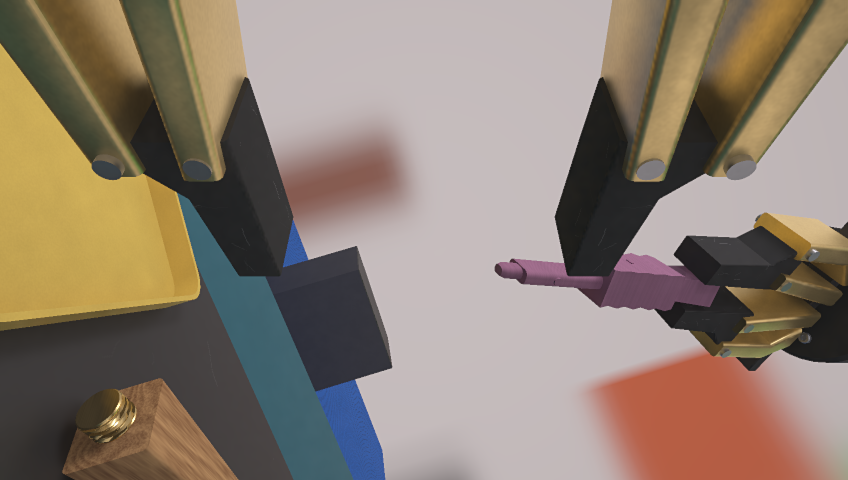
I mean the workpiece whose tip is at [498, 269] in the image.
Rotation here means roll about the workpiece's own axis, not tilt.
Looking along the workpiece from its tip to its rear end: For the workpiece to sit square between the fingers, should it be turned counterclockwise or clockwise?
Clockwise

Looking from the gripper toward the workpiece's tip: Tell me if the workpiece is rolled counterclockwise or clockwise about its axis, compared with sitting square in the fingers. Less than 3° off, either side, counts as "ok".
Clockwise
